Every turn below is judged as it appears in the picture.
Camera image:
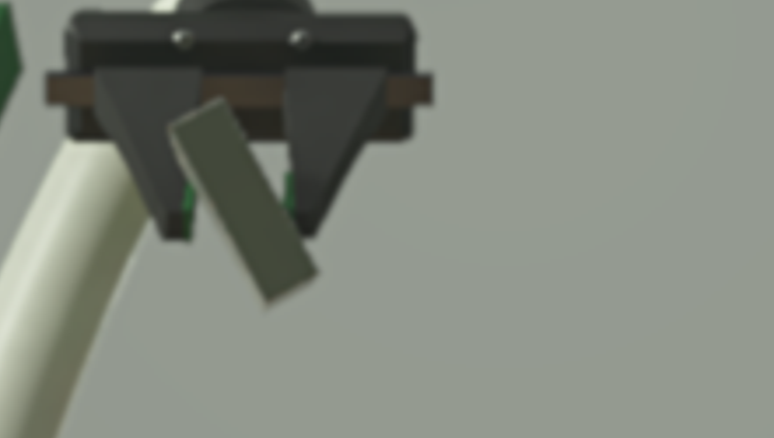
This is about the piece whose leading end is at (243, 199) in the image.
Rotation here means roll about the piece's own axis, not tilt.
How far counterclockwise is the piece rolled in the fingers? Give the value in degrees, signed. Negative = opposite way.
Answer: 29
